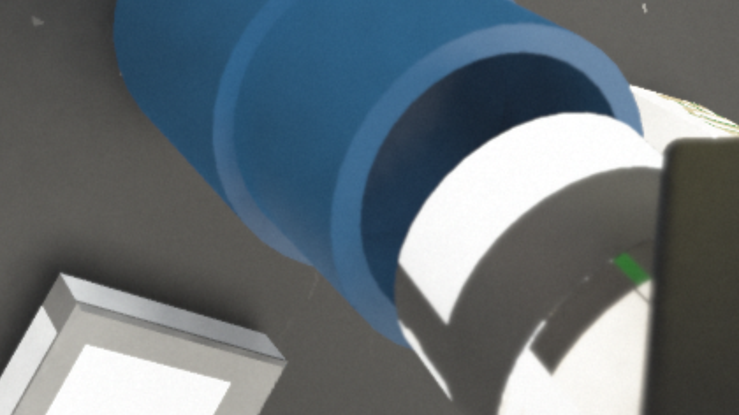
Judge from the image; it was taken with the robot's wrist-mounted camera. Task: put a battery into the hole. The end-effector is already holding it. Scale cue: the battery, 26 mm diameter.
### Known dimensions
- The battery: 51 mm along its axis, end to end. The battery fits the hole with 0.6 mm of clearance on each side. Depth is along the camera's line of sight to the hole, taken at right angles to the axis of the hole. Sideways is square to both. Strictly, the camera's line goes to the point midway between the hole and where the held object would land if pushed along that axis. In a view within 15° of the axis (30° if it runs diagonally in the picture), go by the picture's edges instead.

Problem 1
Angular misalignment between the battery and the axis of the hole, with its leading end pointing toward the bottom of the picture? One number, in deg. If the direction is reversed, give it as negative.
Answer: -7
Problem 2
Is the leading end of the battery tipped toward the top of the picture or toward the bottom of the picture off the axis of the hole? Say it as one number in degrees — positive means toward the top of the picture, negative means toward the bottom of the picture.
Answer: 7
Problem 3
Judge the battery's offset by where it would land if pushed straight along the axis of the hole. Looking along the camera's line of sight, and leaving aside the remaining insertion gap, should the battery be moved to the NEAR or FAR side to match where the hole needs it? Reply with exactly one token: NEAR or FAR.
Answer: FAR
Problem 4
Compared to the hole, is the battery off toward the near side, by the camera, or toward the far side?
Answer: Toward the near side, 1 mm.
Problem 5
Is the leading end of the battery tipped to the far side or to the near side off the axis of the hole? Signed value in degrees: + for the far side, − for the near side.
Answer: -6
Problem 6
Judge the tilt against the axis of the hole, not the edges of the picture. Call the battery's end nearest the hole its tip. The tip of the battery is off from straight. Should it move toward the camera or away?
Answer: away
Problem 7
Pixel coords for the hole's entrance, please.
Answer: (499, 193)
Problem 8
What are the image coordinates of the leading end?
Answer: (535, 246)
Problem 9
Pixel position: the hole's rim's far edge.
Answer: (587, 260)
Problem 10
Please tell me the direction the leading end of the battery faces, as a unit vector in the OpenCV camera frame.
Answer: [-0.57, -0.43, 0.70]
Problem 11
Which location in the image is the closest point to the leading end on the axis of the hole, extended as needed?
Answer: (555, 234)
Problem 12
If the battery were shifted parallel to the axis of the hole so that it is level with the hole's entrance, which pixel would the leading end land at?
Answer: (480, 204)
